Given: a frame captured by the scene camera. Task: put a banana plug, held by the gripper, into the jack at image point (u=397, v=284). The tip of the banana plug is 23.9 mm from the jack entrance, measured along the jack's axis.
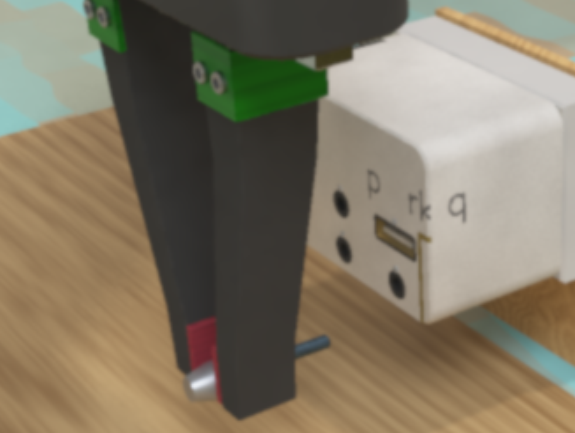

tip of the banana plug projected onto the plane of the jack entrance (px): (398, 314)
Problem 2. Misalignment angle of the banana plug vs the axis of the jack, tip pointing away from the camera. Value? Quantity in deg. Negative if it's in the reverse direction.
-2
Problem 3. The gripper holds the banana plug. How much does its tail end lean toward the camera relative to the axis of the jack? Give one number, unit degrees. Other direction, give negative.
-2
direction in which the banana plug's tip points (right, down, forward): [0.82, -0.29, 0.49]
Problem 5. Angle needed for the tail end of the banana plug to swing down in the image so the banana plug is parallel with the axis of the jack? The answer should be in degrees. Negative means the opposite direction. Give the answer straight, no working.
+1
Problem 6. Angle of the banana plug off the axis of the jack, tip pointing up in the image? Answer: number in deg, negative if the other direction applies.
-1
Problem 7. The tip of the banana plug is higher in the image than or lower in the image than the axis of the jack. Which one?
lower
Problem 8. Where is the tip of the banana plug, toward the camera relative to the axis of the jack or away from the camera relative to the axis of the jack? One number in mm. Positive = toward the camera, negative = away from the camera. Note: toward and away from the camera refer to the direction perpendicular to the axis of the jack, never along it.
-5
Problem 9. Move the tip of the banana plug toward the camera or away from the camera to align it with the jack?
toward
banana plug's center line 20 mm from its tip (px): (264, 363)
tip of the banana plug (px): (328, 340)
